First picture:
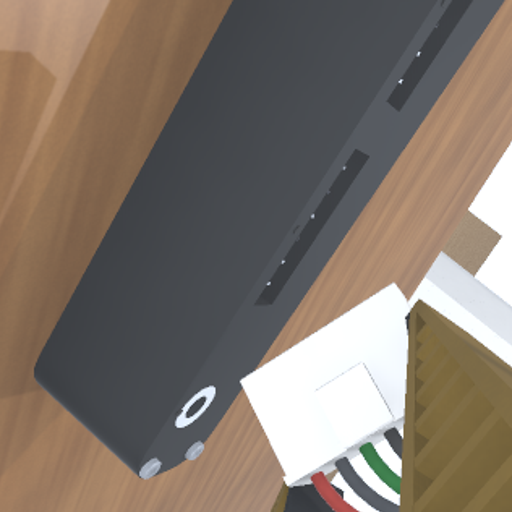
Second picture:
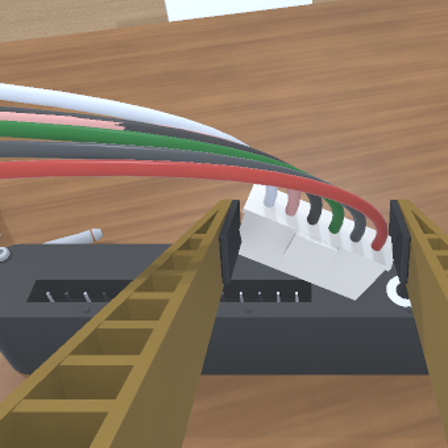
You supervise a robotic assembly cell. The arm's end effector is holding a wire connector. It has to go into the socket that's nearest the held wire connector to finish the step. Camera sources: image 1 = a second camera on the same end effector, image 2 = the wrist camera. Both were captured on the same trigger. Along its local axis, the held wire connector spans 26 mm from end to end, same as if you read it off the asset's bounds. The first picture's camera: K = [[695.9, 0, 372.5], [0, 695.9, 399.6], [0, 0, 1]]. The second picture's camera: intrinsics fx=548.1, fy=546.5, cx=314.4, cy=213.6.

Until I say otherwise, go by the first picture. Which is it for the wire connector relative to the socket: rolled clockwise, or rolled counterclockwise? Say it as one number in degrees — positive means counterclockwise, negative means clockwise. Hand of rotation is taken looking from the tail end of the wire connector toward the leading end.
-14

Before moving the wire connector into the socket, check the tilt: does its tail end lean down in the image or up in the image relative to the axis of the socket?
down

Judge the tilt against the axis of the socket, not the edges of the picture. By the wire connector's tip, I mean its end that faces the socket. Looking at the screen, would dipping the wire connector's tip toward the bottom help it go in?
Yes

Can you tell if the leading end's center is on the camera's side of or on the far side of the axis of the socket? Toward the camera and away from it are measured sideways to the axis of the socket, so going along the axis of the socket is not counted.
far side

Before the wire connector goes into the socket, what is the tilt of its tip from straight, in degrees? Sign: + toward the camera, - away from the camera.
-11°

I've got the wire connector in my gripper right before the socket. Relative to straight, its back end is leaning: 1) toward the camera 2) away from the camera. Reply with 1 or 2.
1

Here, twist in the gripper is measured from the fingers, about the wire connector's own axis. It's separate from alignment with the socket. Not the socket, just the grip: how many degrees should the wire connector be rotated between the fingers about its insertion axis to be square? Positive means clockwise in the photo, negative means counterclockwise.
-16°
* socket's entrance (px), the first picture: (310, 232)
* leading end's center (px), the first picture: (321, 336)
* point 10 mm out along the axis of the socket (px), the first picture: (345, 260)
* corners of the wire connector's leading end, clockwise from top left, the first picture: (239, 379), (393, 281), (403, 294), (256, 387)
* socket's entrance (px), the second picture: (249, 290)
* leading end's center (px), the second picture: (297, 264)
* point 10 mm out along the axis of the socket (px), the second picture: (247, 271)
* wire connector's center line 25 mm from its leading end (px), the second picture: (322, 225)
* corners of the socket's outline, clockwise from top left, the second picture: (190, 279), (311, 279), (311, 302), (185, 302)
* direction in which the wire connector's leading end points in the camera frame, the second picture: [-0.28, 0.48, 0.83]
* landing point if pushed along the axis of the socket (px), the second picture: (298, 296)
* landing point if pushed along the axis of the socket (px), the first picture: (267, 291)

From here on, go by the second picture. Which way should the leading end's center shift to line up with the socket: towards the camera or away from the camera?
away

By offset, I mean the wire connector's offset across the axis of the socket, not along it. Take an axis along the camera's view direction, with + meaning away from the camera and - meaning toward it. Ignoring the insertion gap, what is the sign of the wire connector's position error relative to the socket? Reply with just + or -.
-

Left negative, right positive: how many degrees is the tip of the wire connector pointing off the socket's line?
-14°

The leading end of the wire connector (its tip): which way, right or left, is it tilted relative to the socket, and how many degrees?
Left, 14°
